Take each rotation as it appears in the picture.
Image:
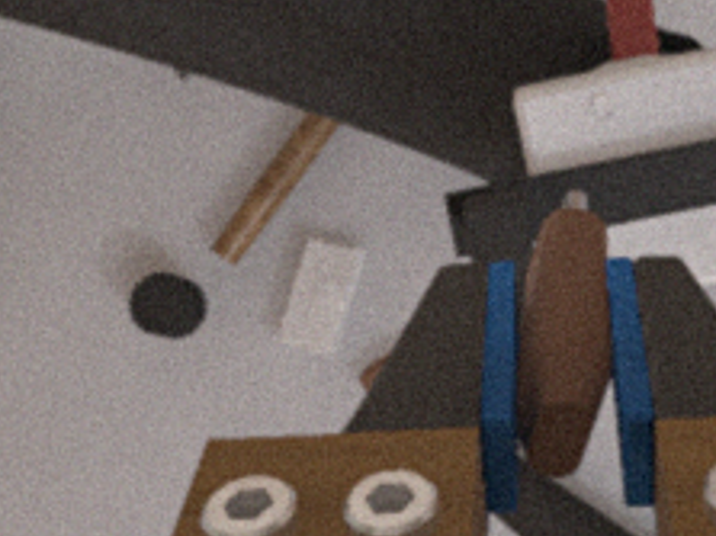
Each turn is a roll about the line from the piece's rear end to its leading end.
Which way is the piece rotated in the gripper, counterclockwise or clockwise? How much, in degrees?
18° clockwise
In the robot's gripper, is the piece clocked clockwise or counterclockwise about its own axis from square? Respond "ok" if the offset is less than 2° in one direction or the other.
Clockwise
